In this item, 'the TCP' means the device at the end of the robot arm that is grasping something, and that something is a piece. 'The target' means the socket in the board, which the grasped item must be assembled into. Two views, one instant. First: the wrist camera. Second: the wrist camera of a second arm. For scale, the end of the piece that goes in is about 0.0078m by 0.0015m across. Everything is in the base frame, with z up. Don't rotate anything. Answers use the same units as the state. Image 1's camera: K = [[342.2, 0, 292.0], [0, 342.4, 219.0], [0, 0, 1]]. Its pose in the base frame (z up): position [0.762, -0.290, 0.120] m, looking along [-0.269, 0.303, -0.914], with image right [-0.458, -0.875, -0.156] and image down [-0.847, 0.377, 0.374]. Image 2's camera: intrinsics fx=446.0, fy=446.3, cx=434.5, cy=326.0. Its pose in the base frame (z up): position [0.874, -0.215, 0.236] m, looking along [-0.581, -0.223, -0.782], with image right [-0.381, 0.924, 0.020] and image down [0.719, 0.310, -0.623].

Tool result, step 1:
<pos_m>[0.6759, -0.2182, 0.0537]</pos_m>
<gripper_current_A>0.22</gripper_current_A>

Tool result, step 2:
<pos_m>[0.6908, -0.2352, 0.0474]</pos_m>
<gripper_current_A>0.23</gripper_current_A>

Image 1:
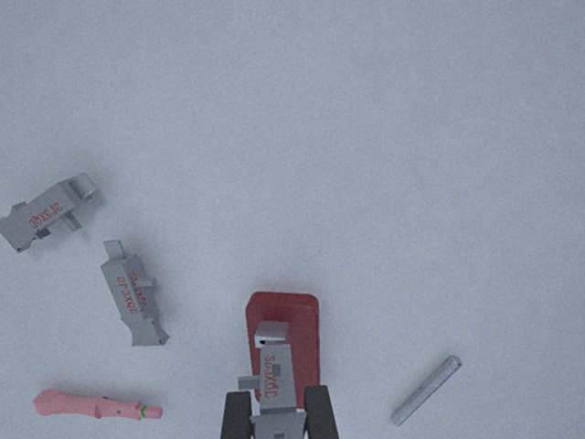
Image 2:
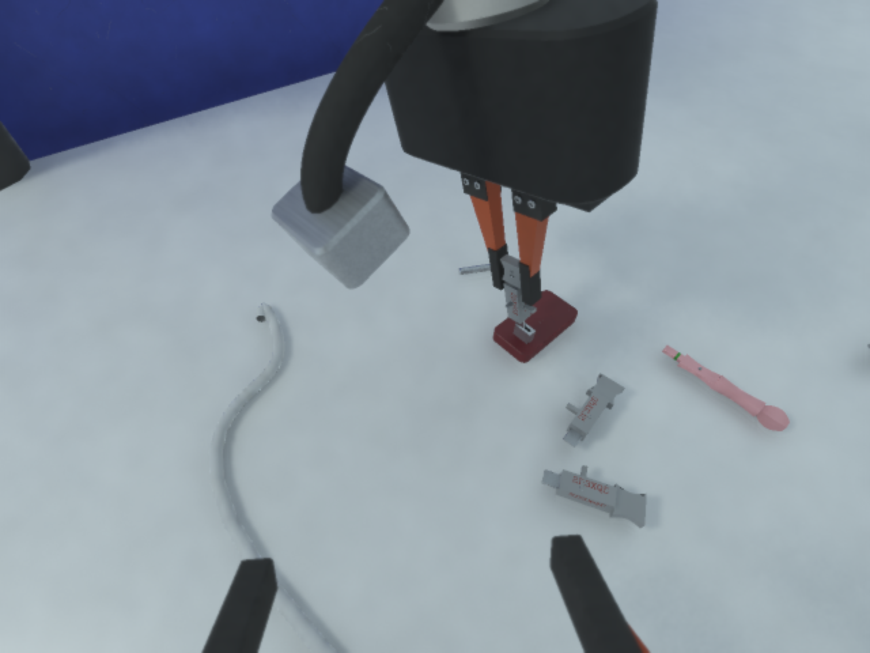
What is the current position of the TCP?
[0.6908, -0.2352, 0.0474]
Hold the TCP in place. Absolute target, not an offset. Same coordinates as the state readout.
[0.6908, -0.2352, 0.0474]
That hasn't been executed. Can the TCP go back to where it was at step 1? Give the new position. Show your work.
Now at [0.6908, -0.2352, 0.0474]
Move by [-0.0149, 0.0170, 0.0063]
x: 0.6908 - 0.0149 = 0.6759
y: -0.2352 + 0.0170 = -0.2182
z: 0.0474 + 0.0063 = 0.0537
Final answer: [0.6759, -0.2182, 0.0537]
